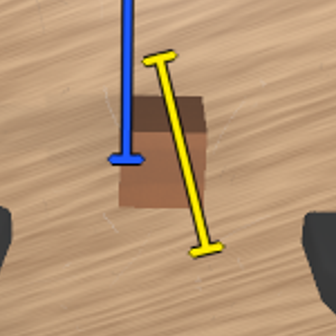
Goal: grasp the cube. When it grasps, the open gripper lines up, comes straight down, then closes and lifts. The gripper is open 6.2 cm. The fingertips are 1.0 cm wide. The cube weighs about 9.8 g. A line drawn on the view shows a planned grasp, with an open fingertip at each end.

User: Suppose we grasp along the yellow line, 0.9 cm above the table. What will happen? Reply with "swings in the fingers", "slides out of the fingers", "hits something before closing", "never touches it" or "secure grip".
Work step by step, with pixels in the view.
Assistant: Open fingertips: [159, 58] and [206, 249]
Way in: clear.
The fingers overlap it by 1.3 cm from their tips.
Width at the pads: 2.4 cm
Once gripped, the pads press on it about 10° from head-on.
Weight: about 9.8 g
Center of mass: [162, 149], 0.6 cm horizontally from the middle of where it's gripped
The pads can hold that.
Answer: secure grip
